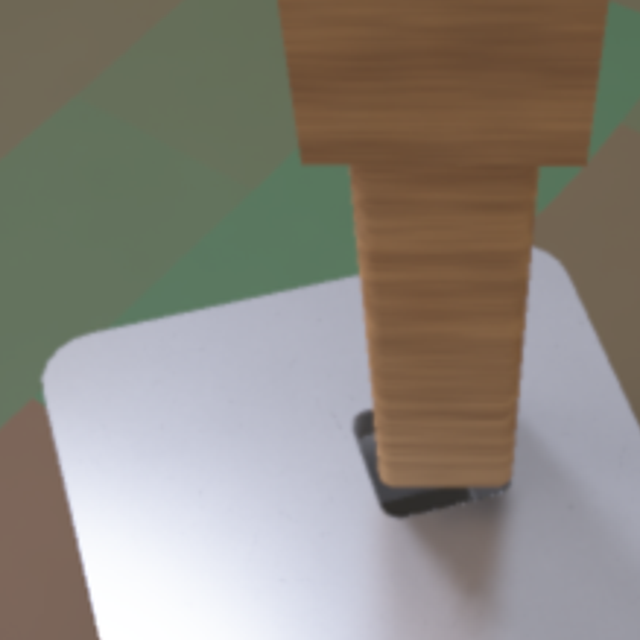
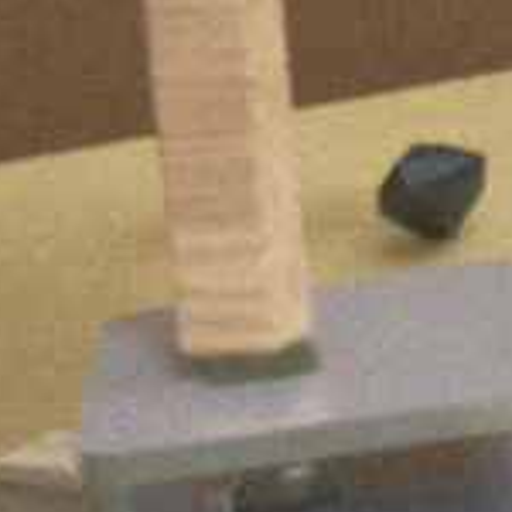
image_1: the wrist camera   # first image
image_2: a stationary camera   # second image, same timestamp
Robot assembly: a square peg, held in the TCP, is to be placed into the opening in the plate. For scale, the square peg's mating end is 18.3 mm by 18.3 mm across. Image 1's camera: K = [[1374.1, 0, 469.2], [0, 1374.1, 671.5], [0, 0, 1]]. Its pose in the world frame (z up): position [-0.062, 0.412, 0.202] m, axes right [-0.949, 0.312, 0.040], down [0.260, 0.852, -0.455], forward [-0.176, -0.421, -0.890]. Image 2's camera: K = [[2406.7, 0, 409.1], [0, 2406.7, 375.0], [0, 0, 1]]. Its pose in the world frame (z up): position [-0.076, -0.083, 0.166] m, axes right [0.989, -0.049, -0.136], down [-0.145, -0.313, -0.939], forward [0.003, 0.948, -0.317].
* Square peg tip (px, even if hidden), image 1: (445, 431)
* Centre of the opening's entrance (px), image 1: (431, 451)
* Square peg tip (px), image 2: (246, 342)
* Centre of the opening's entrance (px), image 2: (262, 363)
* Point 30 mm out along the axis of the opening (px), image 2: (233, 191)
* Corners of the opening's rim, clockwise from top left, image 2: (208, 354), (316, 338), (318, 372), (205, 389)
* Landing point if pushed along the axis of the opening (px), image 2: (250, 364)
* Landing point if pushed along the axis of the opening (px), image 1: (445, 449)
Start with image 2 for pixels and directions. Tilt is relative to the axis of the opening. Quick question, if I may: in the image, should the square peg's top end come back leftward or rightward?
It should come back 4° leftward.
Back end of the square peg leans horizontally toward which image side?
Right
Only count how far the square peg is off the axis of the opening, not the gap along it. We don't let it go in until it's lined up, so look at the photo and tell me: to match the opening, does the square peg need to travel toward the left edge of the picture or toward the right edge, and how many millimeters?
Toward the right edge, 2.0 mm
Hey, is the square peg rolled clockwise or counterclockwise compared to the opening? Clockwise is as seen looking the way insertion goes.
Clockwise
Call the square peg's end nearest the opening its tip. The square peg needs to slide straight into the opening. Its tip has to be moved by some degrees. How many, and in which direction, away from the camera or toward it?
5 degrees, away from the camera.
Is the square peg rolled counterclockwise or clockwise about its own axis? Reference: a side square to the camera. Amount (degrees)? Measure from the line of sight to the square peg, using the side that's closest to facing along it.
20° clockwise
